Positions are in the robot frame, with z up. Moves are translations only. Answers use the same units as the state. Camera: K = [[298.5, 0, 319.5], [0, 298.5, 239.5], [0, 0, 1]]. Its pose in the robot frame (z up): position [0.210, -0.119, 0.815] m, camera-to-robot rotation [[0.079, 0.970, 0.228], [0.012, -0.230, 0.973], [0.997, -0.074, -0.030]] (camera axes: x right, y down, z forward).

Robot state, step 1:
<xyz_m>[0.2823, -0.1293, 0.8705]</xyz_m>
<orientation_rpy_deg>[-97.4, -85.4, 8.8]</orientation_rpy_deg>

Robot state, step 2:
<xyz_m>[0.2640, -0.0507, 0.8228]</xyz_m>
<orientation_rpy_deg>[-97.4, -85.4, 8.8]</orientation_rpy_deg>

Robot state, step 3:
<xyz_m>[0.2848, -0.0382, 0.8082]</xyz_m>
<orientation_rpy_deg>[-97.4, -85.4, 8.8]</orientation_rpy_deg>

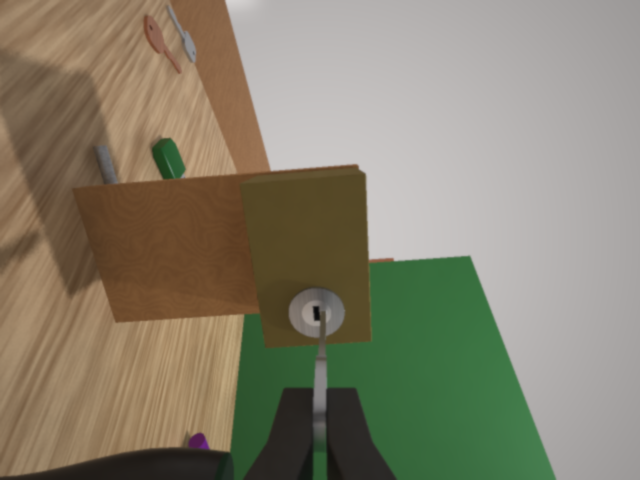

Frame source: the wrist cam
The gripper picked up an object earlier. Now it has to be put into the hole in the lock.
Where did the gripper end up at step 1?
[0.2823, -0.1293, 0.8705]
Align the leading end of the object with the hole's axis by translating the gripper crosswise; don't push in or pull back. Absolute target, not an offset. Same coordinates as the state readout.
[0.2866, -0.0381, 0.8049]
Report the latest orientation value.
[-97.4, -85.4, 8.8]
